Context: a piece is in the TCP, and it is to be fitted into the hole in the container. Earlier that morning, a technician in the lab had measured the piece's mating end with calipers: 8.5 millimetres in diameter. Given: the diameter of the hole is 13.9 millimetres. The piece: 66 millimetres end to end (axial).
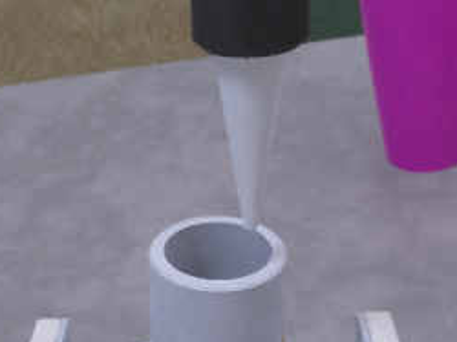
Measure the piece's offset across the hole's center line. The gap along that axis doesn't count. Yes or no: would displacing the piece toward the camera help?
No

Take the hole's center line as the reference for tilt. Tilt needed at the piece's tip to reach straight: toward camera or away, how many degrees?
Away, 5.8°

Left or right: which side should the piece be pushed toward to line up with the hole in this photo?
left

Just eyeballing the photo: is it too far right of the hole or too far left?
It's too far right.

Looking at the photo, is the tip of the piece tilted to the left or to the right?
To the right.

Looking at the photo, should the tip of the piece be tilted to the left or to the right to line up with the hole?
To the left.

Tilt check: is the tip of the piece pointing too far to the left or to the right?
right
